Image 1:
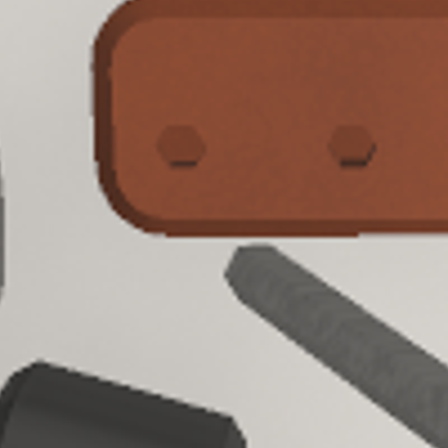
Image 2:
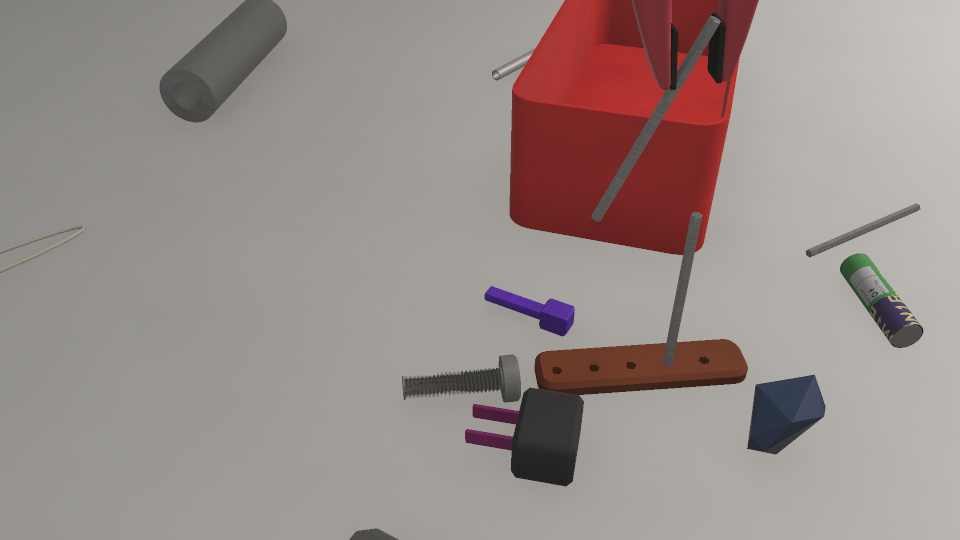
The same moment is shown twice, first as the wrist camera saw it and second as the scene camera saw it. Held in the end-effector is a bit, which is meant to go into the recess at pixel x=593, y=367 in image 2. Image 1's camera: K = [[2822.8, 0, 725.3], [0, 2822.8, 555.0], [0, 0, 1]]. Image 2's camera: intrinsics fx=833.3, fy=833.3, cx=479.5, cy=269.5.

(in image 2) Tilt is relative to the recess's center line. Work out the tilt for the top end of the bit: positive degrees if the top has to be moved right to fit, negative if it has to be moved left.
-21°

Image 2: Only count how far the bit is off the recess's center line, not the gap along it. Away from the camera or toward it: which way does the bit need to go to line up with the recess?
toward

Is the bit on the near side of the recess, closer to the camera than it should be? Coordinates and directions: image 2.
No
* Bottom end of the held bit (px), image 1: [252, 271]
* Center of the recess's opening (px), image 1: [351, 146]
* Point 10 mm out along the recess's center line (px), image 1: [349, 163]
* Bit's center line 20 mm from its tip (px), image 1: [356, 346]
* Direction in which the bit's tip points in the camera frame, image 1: [-0.46, -0.31, 0.83]
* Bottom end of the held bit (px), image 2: [596, 218]
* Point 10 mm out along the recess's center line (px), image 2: [595, 350]
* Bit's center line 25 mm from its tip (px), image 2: [628, 163]
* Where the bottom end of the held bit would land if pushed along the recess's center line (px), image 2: [580, 364]
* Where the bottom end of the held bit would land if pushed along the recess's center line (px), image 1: [296, 118]
